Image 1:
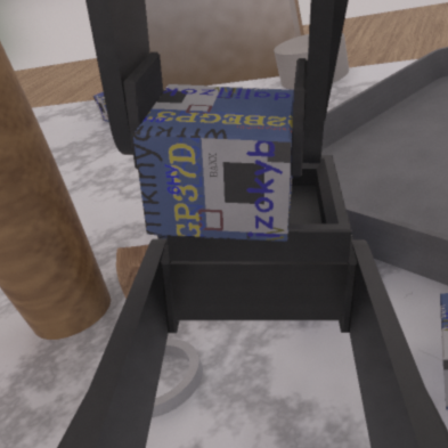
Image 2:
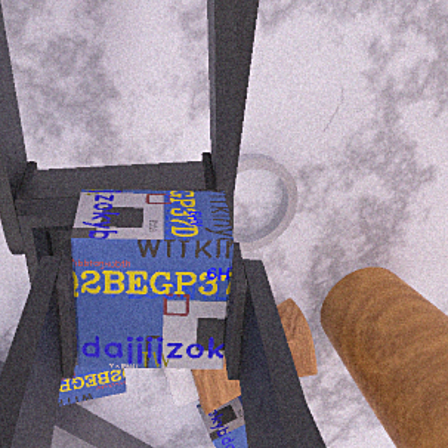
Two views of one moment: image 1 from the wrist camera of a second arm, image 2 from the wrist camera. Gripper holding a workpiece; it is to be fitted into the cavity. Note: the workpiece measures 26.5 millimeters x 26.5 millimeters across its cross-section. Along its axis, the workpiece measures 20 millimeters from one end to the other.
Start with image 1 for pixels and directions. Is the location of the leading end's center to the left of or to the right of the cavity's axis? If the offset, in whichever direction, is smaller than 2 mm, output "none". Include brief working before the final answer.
Leading end at [226, 205], cavity at [259, 186]
Gap along the axis ≈ 0.4 mm
Pushed straight in, it lands at [226, 207]
Its miss has a component of 34.0 px left
Scale that way ≈ 4.66 px/mm
Offset = 34.0 / 4.66 = 7.3 mm
So: Left
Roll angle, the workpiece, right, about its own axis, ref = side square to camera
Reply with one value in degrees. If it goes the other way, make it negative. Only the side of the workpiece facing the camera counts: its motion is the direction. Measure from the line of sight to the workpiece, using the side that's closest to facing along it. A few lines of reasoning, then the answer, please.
Across its leading end, its midline runs from [164, 202] to [287, 208]
Square to the camera, that would run from [163, 206] to [287, 204]
So it's rolled about 8° left
So: -8
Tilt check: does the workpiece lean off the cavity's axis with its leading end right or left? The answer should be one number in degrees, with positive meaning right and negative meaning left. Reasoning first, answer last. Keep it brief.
Leading end at [226, 205]
20 mm back along its center line: [222, 110]
If it were straight, that would be at [222, 110]
The difference has a component of 0.0 px right
At about 5.39 px/mm, that's 0.0 / 5.39 = 0.0 mm
Its rear end leans asin(0.0 / 20) = 0° that way
So: 0
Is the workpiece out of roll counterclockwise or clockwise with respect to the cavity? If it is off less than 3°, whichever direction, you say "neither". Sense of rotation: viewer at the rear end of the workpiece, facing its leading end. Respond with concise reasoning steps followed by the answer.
Across its leading end, its midline runs from [164, 202] to [287, 208]
Matched to the cavity, that would run from [164, 204] to [287, 206]
So it's rolled about 5° clockwise
So: Clockwise
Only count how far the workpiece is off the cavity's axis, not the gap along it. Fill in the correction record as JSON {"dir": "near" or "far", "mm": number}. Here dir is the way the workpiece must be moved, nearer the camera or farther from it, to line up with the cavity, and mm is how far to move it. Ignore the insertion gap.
{"dir": "far", "mm": 9.2}
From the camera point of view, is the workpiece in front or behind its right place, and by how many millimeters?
In front, 9.2 mm
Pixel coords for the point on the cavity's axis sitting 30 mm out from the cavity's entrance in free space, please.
[260, 45]
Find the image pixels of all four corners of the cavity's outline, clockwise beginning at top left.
[202, 159], [316, 161], [327, 218], [190, 217]
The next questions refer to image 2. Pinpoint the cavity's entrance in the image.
[121, 293]
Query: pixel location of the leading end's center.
[152, 251]
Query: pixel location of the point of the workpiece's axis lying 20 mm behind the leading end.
[151, 307]
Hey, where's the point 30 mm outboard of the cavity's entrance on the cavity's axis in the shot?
[113, 387]
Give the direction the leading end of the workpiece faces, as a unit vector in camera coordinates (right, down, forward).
[-0.02, -0.55, 0.84]
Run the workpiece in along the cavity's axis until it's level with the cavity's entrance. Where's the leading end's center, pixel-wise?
[152, 250]
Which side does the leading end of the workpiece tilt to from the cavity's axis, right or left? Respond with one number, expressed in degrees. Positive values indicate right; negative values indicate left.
0
